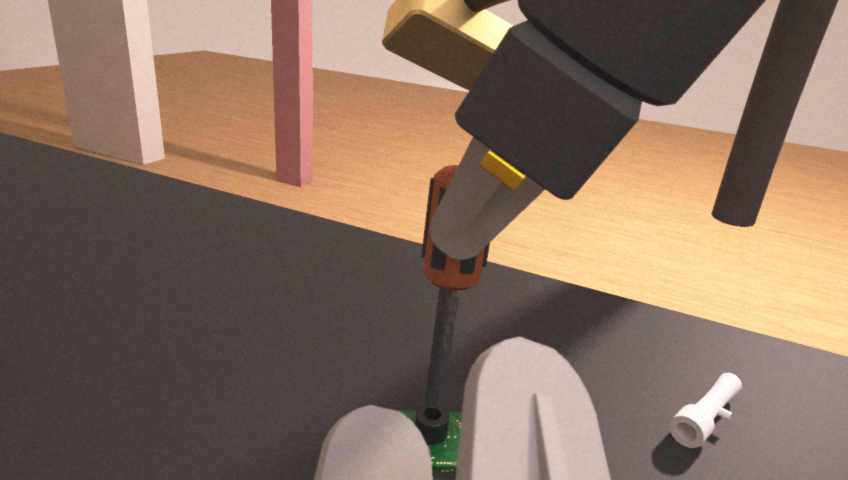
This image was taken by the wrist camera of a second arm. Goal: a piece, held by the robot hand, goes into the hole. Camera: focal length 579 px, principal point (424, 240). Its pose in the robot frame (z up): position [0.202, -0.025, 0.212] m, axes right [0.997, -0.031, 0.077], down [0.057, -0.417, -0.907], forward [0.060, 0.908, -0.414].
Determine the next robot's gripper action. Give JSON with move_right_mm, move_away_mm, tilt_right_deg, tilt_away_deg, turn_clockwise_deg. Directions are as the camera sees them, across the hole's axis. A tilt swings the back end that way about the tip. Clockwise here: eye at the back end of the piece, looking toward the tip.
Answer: {"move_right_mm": 0.1, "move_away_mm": 0.0, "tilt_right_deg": -2, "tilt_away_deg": -2, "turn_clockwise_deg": -17}

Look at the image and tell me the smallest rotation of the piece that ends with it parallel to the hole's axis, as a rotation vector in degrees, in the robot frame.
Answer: [2, -2, 0]

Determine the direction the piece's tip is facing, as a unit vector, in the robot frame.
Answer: [-0.03, -0.03, -1.00]

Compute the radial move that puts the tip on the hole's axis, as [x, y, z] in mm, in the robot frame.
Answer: [0.1, 0.0, 0.0]

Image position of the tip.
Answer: (433, 400)

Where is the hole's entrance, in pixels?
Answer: (432, 413)

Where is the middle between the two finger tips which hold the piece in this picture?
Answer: (456, 235)

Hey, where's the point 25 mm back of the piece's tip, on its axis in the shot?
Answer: (440, 357)

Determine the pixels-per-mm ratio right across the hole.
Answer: 2.0

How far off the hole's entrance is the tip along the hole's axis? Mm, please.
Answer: 8.0 mm

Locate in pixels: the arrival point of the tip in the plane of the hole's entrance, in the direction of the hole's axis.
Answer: (432, 413)

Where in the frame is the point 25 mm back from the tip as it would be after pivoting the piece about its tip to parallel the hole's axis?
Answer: (438, 358)

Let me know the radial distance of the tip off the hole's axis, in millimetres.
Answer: 0.1
